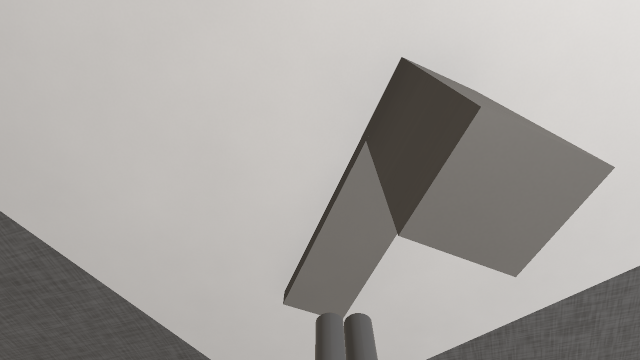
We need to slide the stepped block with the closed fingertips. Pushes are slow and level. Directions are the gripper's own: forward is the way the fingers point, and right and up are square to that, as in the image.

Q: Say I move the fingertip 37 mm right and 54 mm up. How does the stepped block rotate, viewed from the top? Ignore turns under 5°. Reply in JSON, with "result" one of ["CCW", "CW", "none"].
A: {"result": "none"}

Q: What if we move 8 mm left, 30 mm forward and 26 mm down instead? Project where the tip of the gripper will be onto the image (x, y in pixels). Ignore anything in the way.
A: (318, 309)

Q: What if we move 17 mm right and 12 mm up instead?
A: (399, 300)

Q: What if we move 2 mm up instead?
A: (343, 323)
